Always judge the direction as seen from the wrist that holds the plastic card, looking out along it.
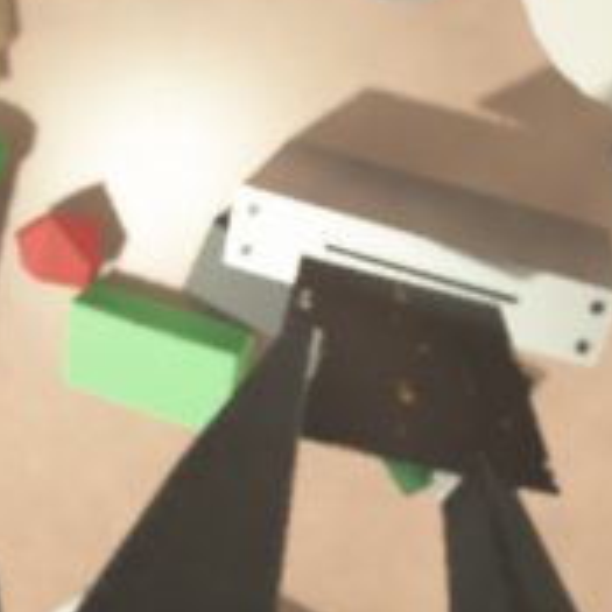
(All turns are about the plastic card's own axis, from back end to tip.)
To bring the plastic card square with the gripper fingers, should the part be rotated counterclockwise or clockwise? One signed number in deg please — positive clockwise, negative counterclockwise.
17
